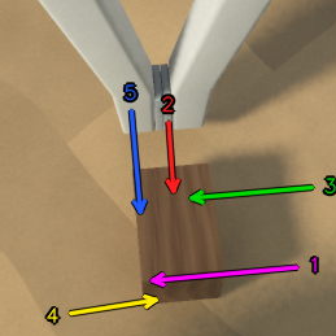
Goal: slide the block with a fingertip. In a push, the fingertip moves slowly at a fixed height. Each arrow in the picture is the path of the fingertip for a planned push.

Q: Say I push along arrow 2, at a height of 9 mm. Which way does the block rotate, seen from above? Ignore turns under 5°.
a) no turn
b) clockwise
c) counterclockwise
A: a
